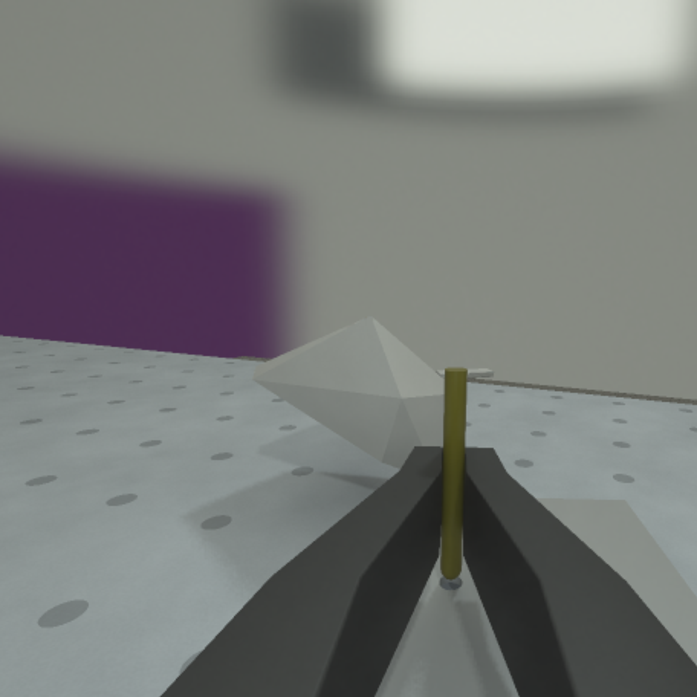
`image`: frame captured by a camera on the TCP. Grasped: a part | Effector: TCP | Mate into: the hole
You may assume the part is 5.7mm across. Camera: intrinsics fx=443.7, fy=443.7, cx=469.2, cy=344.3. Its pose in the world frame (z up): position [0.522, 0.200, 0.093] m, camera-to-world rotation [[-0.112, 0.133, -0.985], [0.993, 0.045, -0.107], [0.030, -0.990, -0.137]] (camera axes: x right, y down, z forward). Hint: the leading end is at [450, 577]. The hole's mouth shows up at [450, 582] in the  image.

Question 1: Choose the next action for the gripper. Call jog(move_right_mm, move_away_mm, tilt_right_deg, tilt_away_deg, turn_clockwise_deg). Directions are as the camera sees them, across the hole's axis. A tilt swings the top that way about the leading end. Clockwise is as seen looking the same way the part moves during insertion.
jog(0.0, -0.1, 0, 0, 0)
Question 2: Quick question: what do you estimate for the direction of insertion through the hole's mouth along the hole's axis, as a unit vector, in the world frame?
[0.00, 0.00, -1.00]
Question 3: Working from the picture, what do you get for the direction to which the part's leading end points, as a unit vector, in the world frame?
[0.00, 0.00, -1.00]
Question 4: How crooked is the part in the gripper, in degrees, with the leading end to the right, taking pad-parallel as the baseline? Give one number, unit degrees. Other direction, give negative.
0.1
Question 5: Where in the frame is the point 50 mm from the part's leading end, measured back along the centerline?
[455, 392]
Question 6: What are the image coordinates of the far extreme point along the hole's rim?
[450, 574]
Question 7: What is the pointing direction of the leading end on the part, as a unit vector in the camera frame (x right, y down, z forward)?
[-0.03, 0.99, 0.14]
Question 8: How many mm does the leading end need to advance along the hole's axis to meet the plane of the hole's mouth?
1 mm
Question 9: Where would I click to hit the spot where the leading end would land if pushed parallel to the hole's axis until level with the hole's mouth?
[450, 582]
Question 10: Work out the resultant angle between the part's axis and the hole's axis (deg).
0.1°
